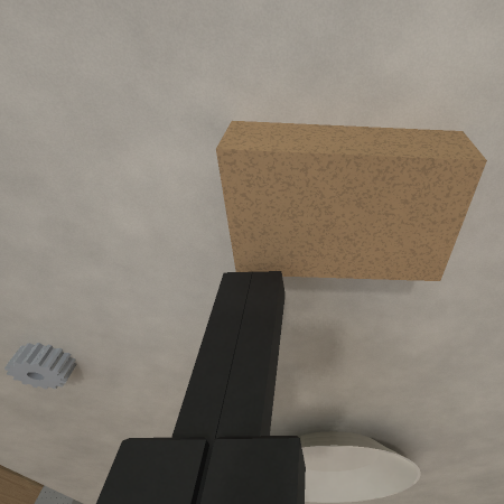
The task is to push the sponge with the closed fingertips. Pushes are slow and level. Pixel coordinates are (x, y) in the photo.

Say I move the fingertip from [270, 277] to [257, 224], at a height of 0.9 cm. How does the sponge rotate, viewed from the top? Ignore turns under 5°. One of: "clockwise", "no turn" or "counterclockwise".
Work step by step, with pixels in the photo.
In the photo, it goes mostly up.
The center of mass is at [343, 206]. Projected to the push's height, it's at [343, 201].
The push's line passes left of the center of mass.
Pushing up, left of the center of mass, turns it clockwise.
Answer: clockwise
